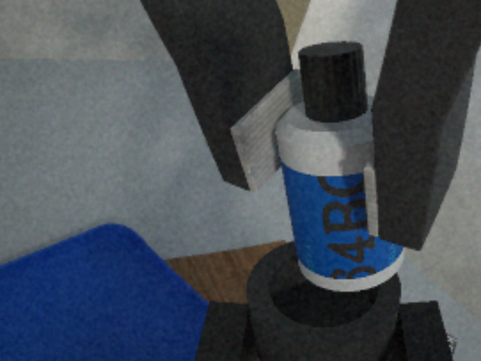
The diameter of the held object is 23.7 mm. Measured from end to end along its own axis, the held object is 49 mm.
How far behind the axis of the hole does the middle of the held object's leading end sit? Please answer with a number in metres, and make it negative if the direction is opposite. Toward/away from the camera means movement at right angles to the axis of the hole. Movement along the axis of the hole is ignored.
+0.003
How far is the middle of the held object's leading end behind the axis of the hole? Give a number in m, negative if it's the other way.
+0.003
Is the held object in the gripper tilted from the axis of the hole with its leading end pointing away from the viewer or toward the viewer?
toward
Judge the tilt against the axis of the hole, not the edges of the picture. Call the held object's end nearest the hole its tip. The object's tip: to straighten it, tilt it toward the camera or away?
Away, by 3°.
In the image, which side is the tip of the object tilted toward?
Right
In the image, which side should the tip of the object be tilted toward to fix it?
Left
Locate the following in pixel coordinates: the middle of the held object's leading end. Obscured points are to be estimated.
(351, 261)
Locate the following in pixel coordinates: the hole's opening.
(323, 285)
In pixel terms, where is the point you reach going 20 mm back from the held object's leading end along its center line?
(344, 187)
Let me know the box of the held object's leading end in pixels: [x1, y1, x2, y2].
[308, 235, 395, 291]
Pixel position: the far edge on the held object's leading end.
(351, 235)
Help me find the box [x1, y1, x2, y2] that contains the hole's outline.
[268, 249, 378, 327]
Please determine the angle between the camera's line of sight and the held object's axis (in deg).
49
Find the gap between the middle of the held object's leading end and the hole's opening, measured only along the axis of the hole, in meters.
0.005
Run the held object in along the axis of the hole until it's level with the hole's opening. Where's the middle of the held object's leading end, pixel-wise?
(350, 276)
